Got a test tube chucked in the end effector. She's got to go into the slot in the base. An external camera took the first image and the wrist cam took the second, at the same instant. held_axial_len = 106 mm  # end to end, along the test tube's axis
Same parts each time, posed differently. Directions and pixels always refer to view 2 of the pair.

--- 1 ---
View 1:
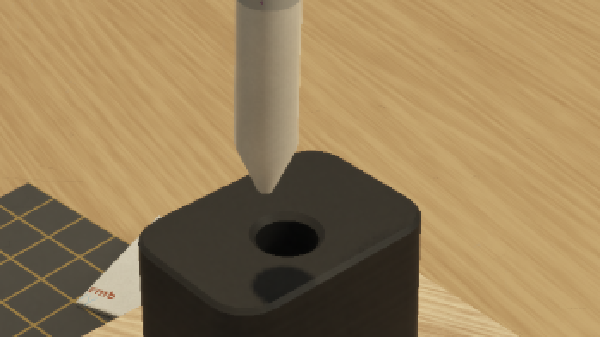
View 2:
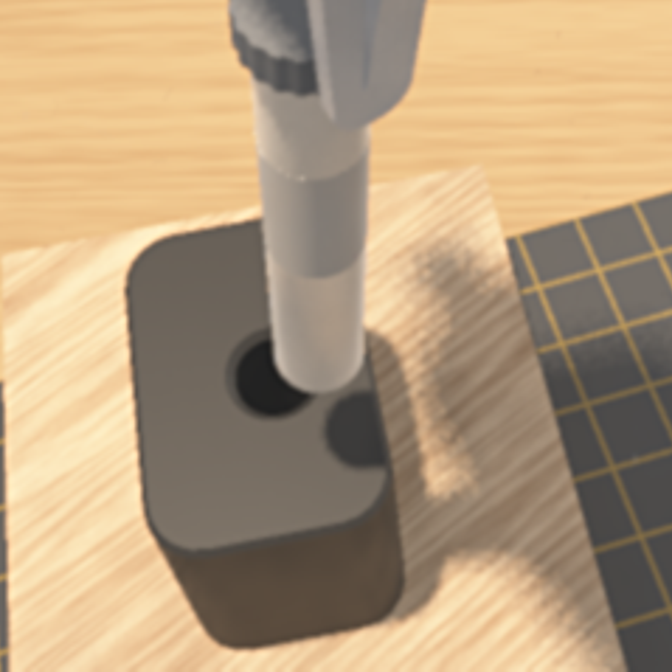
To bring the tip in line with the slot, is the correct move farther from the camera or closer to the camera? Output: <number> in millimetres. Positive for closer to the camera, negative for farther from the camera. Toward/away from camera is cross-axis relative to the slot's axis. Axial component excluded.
-14.8
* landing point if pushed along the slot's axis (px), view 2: [331, 435]
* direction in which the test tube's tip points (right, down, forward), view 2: [0.02, 0.62, 0.78]
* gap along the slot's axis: 23.8 mm

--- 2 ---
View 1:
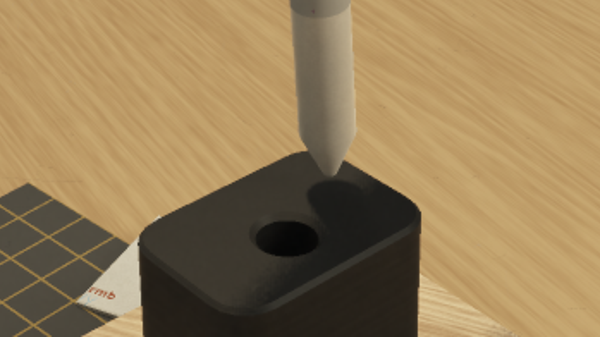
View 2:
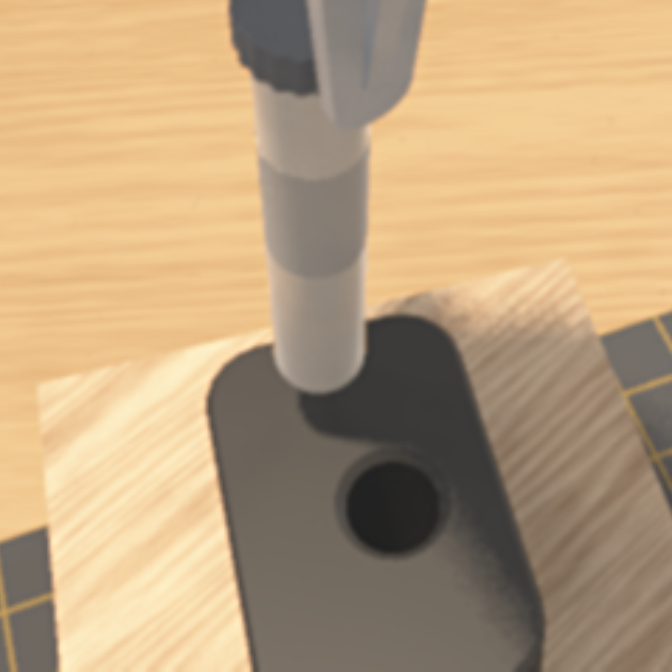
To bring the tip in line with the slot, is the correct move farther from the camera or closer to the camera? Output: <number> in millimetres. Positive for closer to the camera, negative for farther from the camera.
20.4
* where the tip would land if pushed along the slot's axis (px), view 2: [322, 397]
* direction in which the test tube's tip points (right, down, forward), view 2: [0.02, 0.62, 0.78]
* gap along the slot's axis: 5.4 mm

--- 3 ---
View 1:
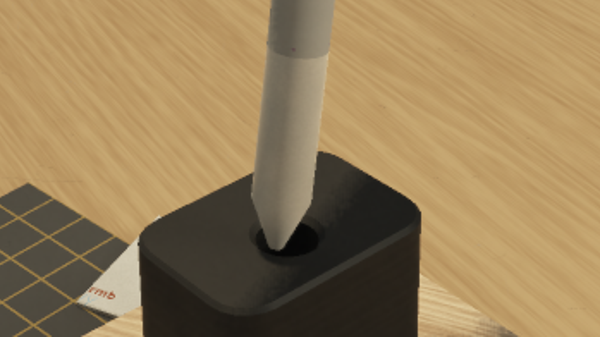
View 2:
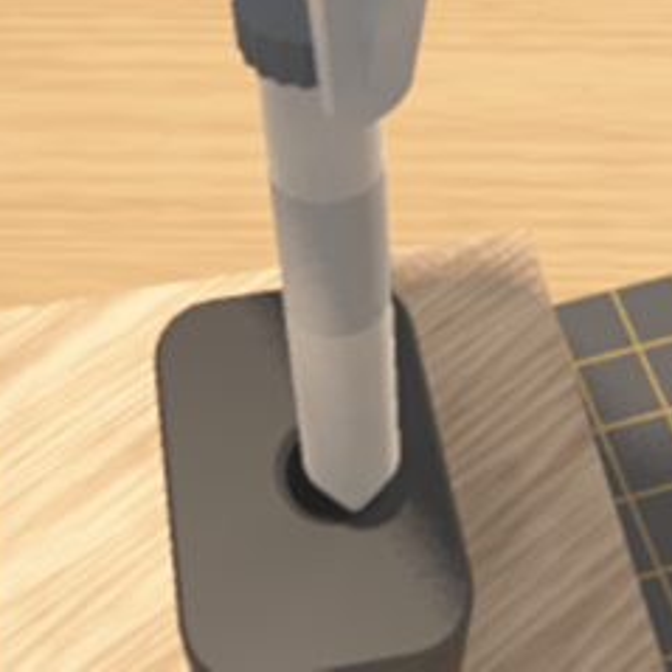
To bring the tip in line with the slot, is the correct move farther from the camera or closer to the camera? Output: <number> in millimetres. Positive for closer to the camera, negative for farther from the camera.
-5.6
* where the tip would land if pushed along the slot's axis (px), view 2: [354, 500]
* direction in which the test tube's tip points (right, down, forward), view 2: [0.06, 0.77, 0.64]
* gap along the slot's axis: 0.6 mm
